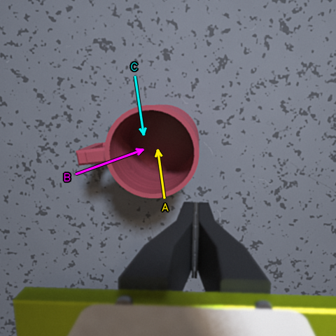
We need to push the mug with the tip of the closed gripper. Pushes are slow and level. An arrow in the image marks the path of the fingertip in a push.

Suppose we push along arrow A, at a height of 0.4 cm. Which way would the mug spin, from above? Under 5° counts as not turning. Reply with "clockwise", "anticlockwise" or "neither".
neither
